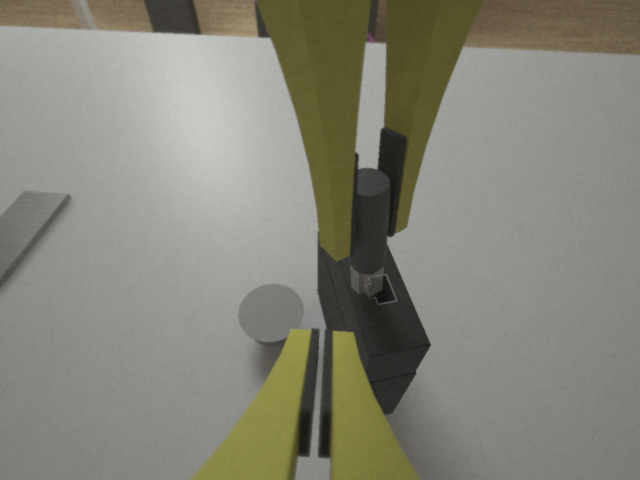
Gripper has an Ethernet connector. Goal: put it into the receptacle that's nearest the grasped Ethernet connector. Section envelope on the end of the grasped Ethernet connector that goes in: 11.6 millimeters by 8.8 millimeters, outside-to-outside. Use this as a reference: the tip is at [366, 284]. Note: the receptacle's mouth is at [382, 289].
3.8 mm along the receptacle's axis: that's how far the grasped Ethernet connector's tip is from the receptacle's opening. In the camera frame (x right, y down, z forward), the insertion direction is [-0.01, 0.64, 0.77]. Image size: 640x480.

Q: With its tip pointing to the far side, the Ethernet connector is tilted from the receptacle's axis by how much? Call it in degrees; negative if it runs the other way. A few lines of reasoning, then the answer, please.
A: Tip at [366, 284]
50 mm back along its center line: [367, 184]
If it were straight, that would be at [384, 190]
The difference has a component of 2.7 px to the far side
At about 2.3 px/mm, that's 2.7 / 2.3 = 1.2 mm
Its tail end leans asin(1.2 / 50) = 1° that way, so its tip points to the near side
Answer: -1

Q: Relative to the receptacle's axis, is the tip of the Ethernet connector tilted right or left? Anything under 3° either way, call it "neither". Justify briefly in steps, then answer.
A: Tip at [366, 284]
50 mm back along its center line: [367, 184]
If it were straight, that would be at [384, 190]
The difference has a component of 18.6 px left
At about 3.44 px/mm, that's 18.6 / 3.44 = 5.4 mm
Its tail end leans asin(5.4 / 50) = 6° that way, so its tip points right
Answer: Right

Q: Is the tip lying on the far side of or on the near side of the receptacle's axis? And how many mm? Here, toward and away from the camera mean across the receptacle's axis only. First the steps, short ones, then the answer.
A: Tip at [366, 284], receptacle at [382, 289]
Gap along the axis ≈ 3.8 mm
Pushed straight in, it lands at [365, 289]
Its miss has a component of 4.3 px to the near side
Scale that way ≈ 2.08 px/mm
Offset = 4.3 / 2.08 = 2.1 mm
Answer: Near side, 2.1 mm

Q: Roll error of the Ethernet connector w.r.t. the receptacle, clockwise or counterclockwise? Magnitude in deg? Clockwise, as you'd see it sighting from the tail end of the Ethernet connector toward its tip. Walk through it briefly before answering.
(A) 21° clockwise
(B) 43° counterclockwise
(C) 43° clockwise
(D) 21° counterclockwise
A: Across its tip, its midline runs from [357, 289] to [375, 278]
Matched to the receptacle, that would run from [355, 286] to [377, 281]
So it's rolled about 21° counterclockwise
Answer: D
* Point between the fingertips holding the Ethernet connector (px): [364, 239]
